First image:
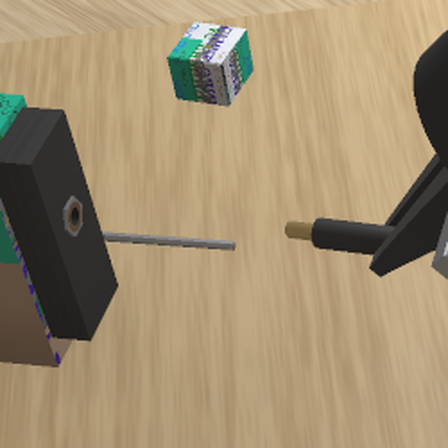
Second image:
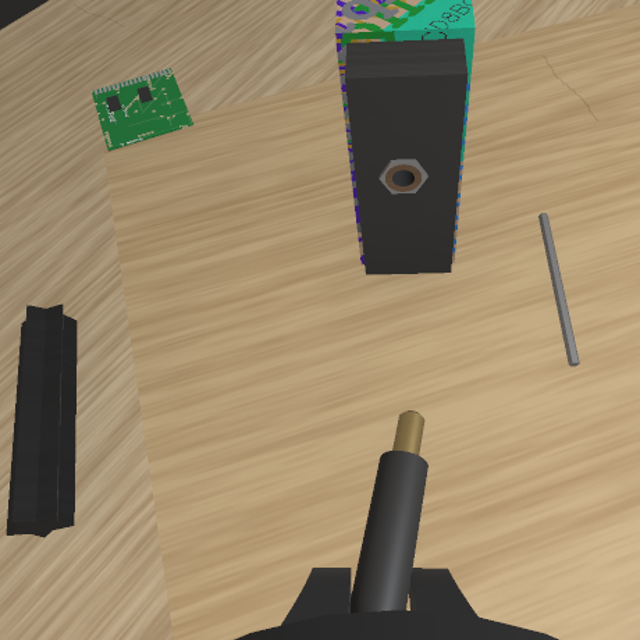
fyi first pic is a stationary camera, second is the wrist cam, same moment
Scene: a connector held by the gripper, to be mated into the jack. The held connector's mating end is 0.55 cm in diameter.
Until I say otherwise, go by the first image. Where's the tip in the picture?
(287, 229)
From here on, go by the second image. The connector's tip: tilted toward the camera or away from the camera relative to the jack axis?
Away
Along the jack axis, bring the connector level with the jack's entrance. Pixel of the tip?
(405, 173)
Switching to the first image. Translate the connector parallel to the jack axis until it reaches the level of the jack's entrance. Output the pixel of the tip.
(74, 211)
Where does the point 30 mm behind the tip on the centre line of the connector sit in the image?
(372, 239)
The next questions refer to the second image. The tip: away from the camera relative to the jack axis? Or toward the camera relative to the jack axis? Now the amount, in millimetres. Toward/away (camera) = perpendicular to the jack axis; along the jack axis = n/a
Toward, 1.7 mm
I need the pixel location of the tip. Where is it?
(412, 415)
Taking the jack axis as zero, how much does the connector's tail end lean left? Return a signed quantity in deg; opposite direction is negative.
10
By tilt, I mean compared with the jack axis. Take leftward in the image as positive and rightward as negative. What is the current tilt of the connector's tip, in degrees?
-10°
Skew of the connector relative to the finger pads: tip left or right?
Right
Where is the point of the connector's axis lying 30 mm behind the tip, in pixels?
(386, 557)
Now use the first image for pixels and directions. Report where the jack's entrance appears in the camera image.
(74, 216)
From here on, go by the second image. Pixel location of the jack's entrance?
(403, 178)
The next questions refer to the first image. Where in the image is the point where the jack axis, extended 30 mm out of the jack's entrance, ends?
(163, 224)
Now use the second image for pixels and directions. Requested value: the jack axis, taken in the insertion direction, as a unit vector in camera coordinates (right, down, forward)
[0.00, -0.85, 0.53]
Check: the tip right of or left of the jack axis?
Right
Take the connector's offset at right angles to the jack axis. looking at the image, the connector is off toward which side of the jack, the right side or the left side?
the right side
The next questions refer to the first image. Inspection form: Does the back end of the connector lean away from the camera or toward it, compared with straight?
The back end leans 12° toward the camera.
